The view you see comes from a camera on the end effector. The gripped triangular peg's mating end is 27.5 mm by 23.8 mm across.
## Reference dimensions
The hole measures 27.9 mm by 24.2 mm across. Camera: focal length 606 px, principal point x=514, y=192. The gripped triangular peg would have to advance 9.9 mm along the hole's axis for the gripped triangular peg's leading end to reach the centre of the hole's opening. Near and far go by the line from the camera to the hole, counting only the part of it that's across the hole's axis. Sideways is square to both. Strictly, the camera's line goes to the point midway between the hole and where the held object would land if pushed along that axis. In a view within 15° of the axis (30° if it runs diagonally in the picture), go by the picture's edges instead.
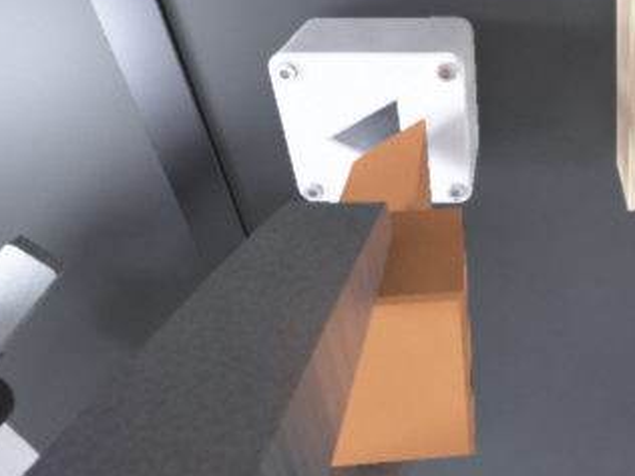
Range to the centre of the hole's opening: 20.5 cm
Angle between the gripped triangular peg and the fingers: 9°
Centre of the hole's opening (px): x=377, y=139
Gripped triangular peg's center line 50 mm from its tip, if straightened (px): x=368, y=260
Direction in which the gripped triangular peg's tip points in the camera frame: [-0.09, -0.45, 0.89]
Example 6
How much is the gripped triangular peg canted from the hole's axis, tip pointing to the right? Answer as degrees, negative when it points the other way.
-3
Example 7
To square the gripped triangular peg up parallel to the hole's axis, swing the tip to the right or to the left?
Right
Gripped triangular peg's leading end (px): x=403, y=158
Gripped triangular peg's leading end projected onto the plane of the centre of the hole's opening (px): x=408, y=143
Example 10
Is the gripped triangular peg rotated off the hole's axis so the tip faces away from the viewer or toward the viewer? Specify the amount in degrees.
Away, 9°
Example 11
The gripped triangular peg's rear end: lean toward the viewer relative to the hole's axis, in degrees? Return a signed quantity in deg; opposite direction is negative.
+9
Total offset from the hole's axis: 0.010 m
